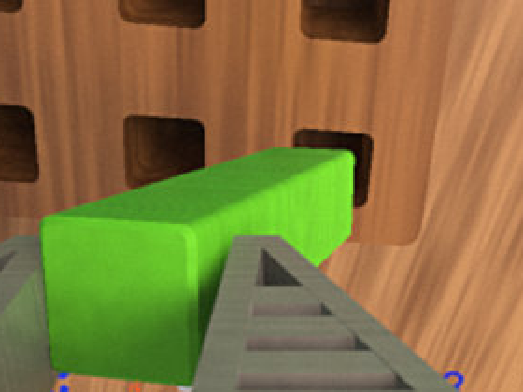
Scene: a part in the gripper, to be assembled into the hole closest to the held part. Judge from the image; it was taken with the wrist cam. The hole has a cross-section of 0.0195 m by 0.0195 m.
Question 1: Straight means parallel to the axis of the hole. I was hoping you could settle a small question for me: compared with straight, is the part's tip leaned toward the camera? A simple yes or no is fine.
No
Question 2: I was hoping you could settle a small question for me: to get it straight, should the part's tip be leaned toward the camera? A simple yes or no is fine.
Yes
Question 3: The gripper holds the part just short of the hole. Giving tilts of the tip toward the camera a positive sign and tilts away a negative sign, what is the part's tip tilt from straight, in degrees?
-13°
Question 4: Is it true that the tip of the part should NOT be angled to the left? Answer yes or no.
no
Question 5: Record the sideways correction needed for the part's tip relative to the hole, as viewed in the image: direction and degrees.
Left, 13°
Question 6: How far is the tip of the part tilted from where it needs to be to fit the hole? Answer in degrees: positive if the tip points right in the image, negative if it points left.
+13°
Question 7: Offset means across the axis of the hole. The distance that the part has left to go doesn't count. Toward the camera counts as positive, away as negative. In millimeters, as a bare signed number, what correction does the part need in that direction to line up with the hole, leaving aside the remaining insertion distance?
-10.7
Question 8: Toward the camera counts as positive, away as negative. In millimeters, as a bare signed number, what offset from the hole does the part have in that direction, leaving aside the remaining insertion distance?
10.7
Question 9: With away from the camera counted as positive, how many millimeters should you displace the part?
10.7 mm
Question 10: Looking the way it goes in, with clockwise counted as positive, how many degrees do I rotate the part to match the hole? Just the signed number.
+5
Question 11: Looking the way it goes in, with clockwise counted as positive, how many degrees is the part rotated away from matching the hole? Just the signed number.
-5
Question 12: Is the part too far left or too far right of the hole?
left
